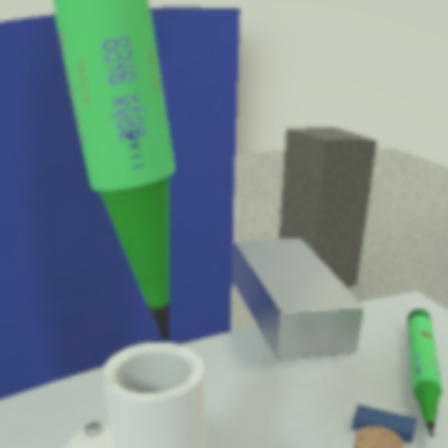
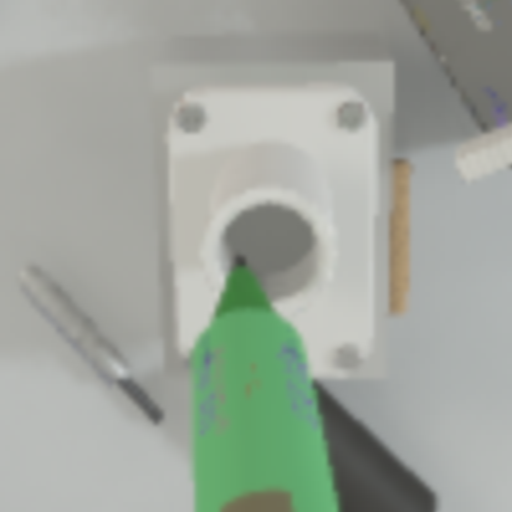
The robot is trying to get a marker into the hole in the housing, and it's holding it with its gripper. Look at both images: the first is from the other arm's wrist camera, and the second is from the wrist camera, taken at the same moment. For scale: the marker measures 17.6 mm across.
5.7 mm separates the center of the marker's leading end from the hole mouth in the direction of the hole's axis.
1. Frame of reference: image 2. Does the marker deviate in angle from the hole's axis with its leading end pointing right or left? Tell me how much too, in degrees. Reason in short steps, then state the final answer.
Leading end at [238, 259]
50 mm back along its center line: [252, 387]
If it were straight, that would be at [225, 354]
The difference has a component of 29.0 px right
At about 6.91 px/mm, that's 29.0 / 6.91 = 4.2 mm
Its rear end leans asin(4.2 / 50) = 5° that way, so its leading end points left
So: Left, 5°

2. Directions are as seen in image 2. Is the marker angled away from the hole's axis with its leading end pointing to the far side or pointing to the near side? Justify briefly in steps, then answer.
Leading end at [238, 259]
50 mm back along its center line: [252, 387]
If it were straight, that would be at [225, 354]
The difference has a component of 32.1 px to the far side
At about 6.46 px/mm, that's 32.1 / 6.46 = 5.0 mm
Its rear end leans asin(5.0 / 50) = 6° that way, so its leading end points to the near side
So: Near side

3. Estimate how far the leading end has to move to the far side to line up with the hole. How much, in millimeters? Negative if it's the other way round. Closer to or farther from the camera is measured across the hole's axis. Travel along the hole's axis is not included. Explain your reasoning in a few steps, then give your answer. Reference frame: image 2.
Image 2: leading end at [238, 259], hole at [268, 254]
Image 1: leading end at [165, 338], hole at [152, 368]
Let g be the gap along the axis, d the offset away from image 2's camera, and s the offset to the right in image 2
s ≈ -5.5 mm
In image 2 it looks 1.0 mm out along the axis: 0.27 g + 0.96 d + 0.04 s = 1.0
In image 1 it looks 7.0 mm out along the axis: 0.84 g + 0.34 d - 0.42 s = 7.0
Solving: g = 5.7 mm, d = -0.3 mm
So: 0.3
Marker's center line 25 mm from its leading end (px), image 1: [146, 245]
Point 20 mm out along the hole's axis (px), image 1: [147, 294]
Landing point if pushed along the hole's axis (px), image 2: [239, 250]
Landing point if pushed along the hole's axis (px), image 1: [166, 358]

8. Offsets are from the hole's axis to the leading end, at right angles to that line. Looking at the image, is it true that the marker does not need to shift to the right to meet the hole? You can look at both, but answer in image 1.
Yes
